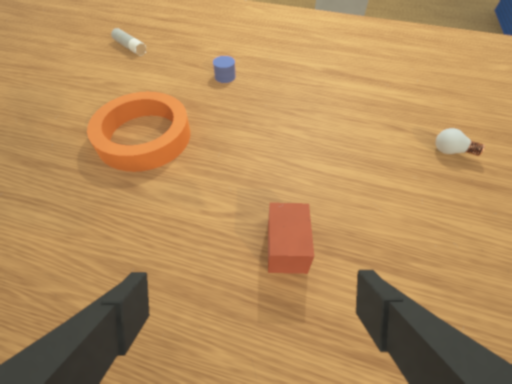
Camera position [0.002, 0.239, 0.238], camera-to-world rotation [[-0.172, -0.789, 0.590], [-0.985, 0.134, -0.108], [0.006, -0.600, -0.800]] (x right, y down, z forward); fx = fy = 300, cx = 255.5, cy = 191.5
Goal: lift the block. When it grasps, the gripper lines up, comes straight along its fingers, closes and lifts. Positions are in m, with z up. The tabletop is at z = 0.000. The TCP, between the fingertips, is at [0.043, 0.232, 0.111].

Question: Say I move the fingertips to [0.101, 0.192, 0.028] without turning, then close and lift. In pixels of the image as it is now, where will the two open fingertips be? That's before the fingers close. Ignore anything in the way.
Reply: [235, 247] and [348, 246]

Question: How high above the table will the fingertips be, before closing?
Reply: 0.028 m

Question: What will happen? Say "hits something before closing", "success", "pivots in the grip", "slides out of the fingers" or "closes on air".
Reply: success

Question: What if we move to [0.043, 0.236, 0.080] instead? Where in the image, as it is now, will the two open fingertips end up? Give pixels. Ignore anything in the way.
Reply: [158, 316] and [331, 314]

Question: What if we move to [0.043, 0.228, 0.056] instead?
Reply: [183, 325] and [335, 323]
